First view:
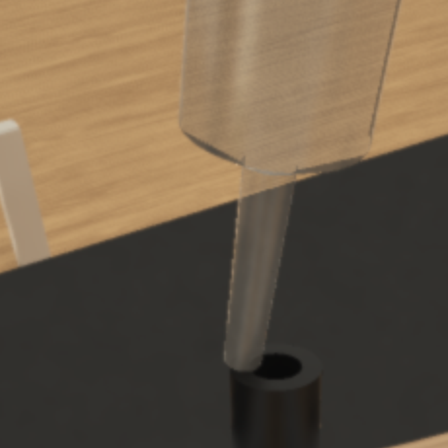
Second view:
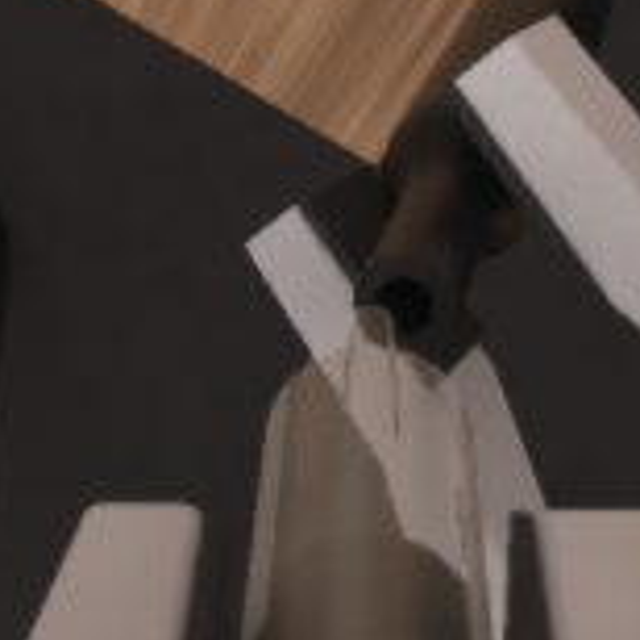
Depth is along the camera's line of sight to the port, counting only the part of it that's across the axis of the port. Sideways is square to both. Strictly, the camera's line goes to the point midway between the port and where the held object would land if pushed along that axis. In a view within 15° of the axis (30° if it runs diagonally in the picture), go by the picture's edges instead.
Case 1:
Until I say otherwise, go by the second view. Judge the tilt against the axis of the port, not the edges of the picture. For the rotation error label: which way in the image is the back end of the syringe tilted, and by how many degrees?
Right, 10°
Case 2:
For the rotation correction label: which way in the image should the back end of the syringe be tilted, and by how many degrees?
Left, 10°
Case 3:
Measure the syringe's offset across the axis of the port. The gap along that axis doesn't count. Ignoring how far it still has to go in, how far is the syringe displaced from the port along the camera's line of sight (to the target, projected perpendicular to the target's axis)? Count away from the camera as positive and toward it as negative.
+2.8 mm
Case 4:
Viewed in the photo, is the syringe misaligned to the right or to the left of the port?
Left
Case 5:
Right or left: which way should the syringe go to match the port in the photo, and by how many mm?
Right, 1.9 mm
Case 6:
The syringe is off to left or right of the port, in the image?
Left
